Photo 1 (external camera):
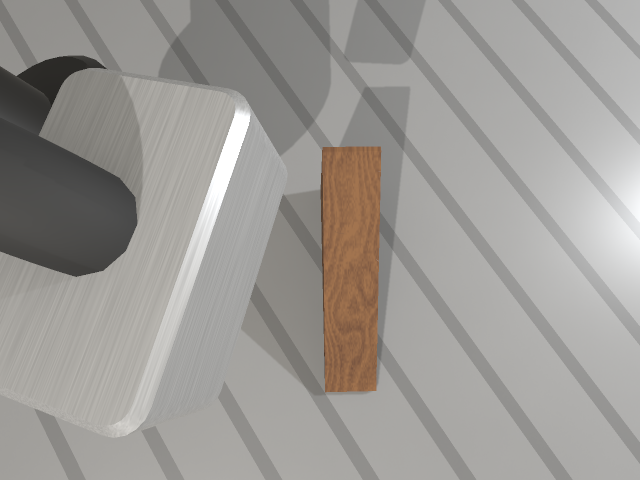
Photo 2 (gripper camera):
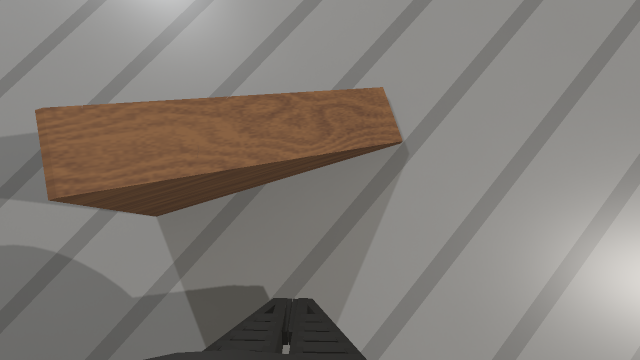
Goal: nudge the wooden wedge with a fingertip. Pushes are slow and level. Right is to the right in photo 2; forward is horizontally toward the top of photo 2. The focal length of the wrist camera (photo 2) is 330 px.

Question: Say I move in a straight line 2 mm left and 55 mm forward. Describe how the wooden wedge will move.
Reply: It slides, and turns counterclockwise by about 20° (seen from above).

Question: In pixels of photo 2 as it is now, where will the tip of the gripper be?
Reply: (288, 138)

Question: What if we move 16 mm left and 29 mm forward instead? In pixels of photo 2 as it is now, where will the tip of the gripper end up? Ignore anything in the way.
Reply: (246, 213)
